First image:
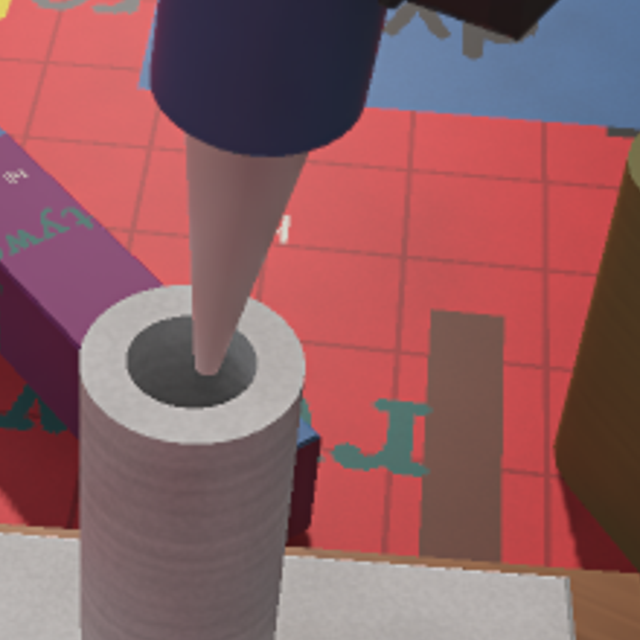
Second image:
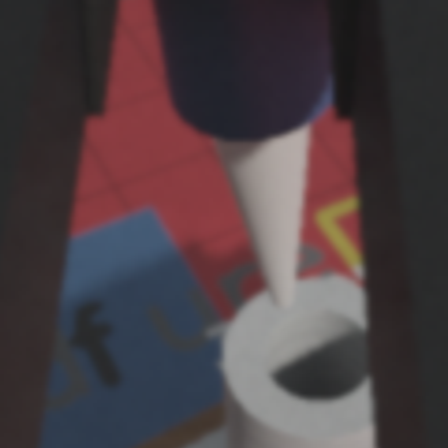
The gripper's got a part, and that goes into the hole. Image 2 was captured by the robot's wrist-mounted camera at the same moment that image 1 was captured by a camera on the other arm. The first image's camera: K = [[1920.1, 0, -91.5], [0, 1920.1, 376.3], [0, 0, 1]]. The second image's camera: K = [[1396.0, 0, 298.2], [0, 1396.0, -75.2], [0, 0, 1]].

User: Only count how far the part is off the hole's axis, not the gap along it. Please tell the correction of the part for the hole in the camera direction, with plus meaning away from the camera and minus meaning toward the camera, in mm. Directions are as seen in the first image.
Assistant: +5 mm
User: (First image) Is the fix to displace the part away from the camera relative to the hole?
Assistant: Yes
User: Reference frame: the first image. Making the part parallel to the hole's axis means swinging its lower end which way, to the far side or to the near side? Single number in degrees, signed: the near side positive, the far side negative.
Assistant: 3
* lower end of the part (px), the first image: (207, 366)
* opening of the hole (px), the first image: (191, 361)
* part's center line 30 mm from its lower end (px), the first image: (251, 116)
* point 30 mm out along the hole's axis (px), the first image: (205, 110)
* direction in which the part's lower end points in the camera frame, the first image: [0.00, 0.66, 0.75]
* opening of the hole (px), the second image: (318, 354)
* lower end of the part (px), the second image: (282, 300)
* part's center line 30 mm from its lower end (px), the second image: (257, 106)
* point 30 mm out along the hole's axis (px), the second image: (324, 165)
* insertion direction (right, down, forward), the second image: [-0.01, 0.81, 0.59]
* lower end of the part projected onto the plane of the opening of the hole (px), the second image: (282, 327)
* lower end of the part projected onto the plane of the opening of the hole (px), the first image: (204, 401)
